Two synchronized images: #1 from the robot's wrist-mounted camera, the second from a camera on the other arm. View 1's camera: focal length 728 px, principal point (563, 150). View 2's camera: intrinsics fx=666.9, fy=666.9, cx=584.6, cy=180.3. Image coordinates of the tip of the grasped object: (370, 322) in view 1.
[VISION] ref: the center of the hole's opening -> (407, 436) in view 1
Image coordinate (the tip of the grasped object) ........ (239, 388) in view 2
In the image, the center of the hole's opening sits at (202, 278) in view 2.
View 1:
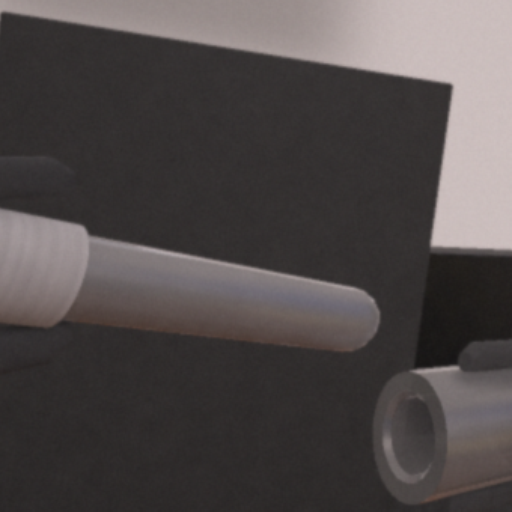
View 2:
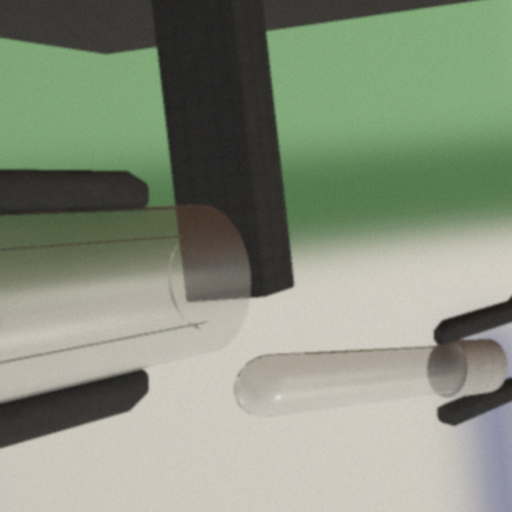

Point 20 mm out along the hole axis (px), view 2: (329, 261)
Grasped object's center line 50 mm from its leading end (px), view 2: (479, 365)
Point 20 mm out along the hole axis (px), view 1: (277, 458)

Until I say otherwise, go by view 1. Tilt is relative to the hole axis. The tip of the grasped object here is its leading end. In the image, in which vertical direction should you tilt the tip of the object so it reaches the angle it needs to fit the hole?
Up

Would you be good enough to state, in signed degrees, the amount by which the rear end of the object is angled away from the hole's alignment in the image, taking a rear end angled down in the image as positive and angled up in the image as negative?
-8°
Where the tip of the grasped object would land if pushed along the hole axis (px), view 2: (186, 403)
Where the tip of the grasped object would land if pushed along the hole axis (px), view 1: (412, 321)
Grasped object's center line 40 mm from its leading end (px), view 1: (68, 276)

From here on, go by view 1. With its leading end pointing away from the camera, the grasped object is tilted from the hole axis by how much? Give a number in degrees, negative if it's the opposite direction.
8

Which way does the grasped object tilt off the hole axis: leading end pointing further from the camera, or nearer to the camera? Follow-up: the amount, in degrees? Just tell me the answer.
Further, 8°

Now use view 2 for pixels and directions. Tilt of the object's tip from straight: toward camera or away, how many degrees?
Away, 3°

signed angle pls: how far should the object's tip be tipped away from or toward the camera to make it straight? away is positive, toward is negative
-3°
